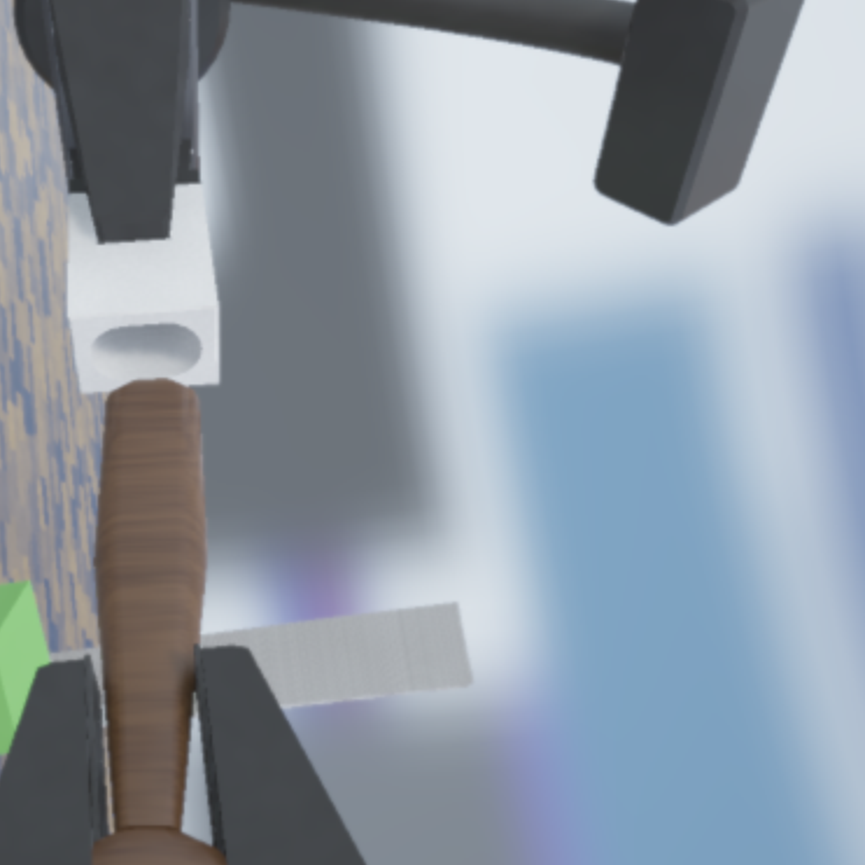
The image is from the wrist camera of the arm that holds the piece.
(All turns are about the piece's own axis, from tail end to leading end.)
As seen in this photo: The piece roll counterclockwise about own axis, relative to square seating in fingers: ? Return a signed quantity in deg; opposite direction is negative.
-0.7
